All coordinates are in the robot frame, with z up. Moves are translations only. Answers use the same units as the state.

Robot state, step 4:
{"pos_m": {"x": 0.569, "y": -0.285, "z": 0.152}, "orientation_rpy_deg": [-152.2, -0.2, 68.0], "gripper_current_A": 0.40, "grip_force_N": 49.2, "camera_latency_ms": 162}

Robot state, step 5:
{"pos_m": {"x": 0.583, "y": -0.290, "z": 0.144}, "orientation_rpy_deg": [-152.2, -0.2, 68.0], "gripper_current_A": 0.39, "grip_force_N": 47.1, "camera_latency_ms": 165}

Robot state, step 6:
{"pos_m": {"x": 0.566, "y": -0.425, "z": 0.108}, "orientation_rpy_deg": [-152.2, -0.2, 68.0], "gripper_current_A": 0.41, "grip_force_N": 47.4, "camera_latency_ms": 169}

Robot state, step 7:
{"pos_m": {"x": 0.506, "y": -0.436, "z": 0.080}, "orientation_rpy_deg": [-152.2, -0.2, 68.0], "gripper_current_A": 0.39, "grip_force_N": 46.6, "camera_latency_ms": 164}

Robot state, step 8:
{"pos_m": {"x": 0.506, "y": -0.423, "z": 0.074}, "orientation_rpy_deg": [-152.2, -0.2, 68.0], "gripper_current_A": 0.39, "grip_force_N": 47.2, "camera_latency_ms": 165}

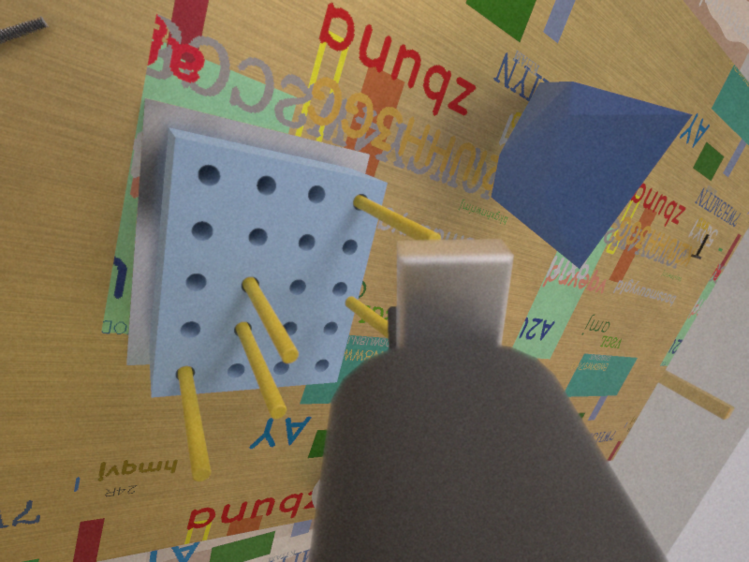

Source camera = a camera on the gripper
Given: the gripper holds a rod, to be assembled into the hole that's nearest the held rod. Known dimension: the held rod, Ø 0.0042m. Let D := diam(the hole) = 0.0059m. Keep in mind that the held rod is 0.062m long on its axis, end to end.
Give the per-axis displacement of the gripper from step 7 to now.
{"x": 0.000, "y": 0.013, "z": -0.006}

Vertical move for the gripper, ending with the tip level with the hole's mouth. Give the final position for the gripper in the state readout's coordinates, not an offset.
{"x": 0.506, "y": -0.423, "z": 0.064}

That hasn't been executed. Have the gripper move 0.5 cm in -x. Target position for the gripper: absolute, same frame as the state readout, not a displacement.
{"x": 0.501, "y": -0.423, "z": 0.074}
